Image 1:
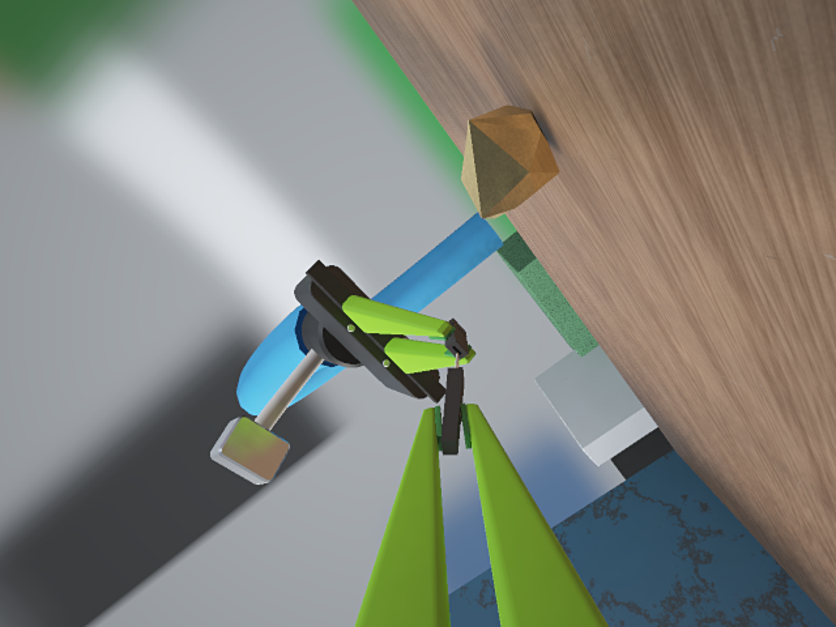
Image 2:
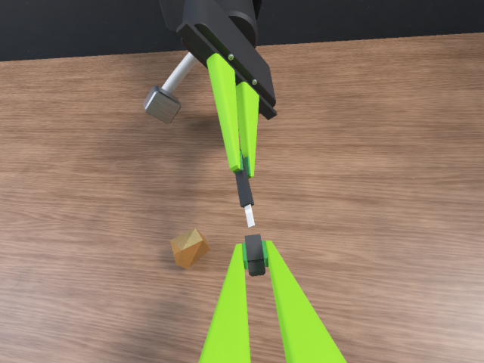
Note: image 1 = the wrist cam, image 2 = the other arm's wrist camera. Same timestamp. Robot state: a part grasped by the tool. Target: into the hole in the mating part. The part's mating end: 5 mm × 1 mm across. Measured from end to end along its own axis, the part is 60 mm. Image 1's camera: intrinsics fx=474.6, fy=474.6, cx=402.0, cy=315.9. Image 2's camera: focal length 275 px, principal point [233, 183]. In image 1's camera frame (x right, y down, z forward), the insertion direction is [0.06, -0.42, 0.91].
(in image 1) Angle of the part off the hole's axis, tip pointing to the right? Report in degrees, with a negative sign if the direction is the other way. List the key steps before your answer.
Tip at [457, 357]
50 mm back along its center line: [451, 428]
If it were straight, that would be at [464, 431]
The difference has a component of 12.6 px to the left
At about 2.97 px/mm, that's 12.6 / 2.97 = 4.2 mm
Its back end leans asin(4.2 / 50) = 5° that way, so its tip points to the right
Final answer: 5
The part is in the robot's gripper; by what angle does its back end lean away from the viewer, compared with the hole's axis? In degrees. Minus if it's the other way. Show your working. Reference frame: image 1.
If it were straight, the part would be seen about 30° from end-on
It's seen about 29° from end-on
Its back end leans 30 - 29 = 1° toward the viewer, so its tip points away from the viewer
Final answer: -1
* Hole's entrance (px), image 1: [456, 350]
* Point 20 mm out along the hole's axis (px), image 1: [458, 374]
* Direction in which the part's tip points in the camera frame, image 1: [0.15, -0.40, 0.90]
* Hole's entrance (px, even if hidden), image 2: [252, 236]
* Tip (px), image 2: [251, 226]
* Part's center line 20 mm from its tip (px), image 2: [246, 198]
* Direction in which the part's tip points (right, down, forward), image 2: [0.16, 0.87, -0.46]
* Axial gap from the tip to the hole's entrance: 6.5 mm
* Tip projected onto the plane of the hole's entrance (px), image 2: [252, 236]
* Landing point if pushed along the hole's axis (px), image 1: [457, 350]
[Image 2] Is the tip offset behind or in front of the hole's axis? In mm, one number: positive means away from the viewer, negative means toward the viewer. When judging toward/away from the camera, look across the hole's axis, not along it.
0.0
